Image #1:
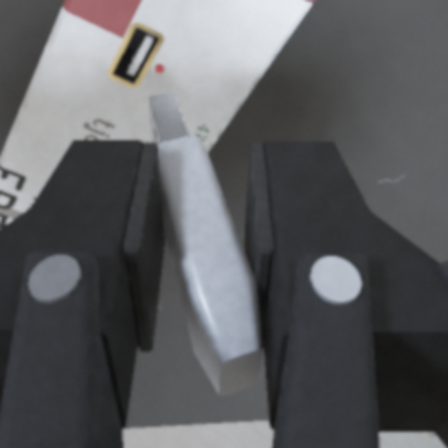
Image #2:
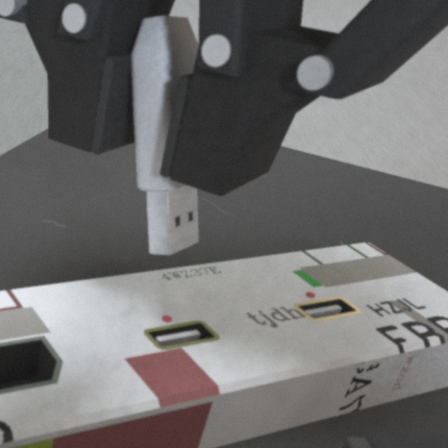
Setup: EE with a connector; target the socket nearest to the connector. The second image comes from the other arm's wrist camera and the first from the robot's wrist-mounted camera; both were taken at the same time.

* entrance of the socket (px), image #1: (135, 56)
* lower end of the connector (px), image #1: (162, 118)
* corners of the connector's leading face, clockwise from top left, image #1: (147, 95), (174, 90), (176, 140), (151, 145)
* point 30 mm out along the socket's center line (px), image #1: (95, 161)
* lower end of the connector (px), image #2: (174, 248)
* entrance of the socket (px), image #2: (181, 334)
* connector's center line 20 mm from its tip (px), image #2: (170, 141)
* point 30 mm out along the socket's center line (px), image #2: (219, 191)
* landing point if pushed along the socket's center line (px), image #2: (159, 311)
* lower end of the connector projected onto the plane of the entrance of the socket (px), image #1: (172, 74)
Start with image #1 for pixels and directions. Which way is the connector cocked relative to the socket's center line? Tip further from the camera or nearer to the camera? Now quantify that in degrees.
0°
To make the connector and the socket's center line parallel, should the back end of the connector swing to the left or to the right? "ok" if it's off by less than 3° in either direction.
left
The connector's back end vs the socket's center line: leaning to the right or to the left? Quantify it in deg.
21° right
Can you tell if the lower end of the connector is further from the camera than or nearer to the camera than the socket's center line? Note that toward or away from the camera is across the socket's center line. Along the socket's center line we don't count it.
further
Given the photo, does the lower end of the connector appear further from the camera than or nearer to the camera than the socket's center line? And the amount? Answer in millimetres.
1.5 mm further
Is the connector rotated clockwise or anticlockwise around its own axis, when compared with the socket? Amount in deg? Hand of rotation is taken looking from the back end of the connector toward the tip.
28° anticlockwise
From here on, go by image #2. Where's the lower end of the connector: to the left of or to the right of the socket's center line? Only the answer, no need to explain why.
left
